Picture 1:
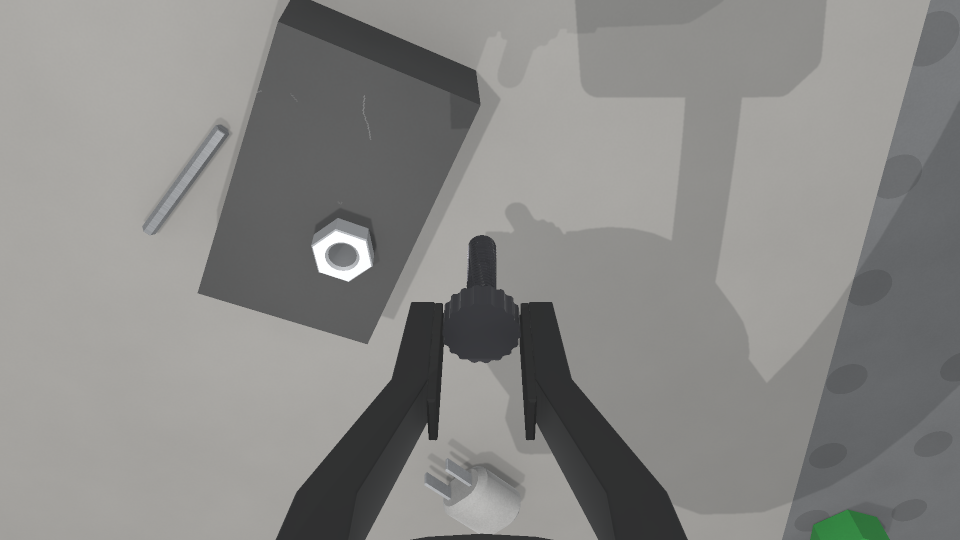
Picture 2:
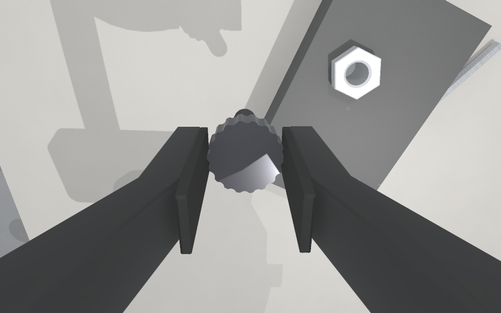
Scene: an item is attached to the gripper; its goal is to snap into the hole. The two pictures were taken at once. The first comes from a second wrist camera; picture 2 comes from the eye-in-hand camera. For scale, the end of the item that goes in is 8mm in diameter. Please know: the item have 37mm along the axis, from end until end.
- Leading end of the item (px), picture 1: (482, 246)
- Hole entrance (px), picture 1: (342, 256)
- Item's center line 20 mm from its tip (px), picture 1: (481, 289)
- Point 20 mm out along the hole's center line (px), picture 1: (335, 295)
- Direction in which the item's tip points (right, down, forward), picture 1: [0.01, -0.60, 0.80]
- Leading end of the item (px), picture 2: (244, 119)
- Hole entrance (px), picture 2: (357, 74)
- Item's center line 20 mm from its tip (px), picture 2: (245, 136)
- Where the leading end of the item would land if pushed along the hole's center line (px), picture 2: (246, 107)
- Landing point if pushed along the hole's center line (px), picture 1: (479, 215)

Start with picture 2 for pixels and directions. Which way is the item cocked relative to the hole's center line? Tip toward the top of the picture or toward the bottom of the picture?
Down

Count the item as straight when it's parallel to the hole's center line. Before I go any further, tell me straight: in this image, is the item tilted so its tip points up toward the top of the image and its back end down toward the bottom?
No

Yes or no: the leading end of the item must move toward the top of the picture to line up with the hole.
Yes

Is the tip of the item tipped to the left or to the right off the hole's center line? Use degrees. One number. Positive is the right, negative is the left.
-3

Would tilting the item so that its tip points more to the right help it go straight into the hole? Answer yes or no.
yes

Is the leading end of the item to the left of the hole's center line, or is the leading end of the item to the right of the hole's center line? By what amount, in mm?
42.0 mm left

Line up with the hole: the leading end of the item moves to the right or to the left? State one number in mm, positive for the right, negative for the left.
+42.0

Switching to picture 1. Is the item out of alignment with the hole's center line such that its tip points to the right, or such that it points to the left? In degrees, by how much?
3° right

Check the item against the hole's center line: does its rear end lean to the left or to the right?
Left
